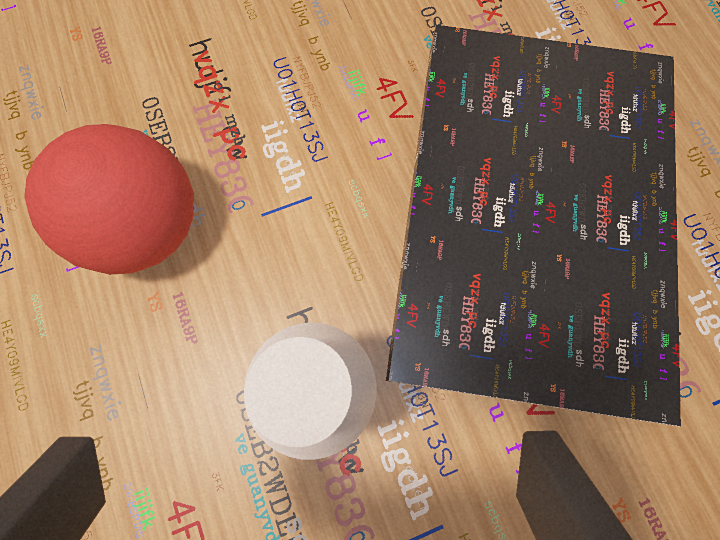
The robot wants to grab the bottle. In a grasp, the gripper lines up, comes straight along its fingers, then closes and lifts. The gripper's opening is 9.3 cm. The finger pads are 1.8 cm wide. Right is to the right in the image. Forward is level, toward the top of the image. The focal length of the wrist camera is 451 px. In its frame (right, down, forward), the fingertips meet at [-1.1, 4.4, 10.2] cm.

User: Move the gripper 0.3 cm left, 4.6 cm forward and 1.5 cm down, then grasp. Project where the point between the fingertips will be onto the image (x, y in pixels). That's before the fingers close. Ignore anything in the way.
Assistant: [308, 278]

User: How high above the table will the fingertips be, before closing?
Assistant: 10.8 cm

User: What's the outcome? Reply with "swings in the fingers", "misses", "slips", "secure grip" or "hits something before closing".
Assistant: misses
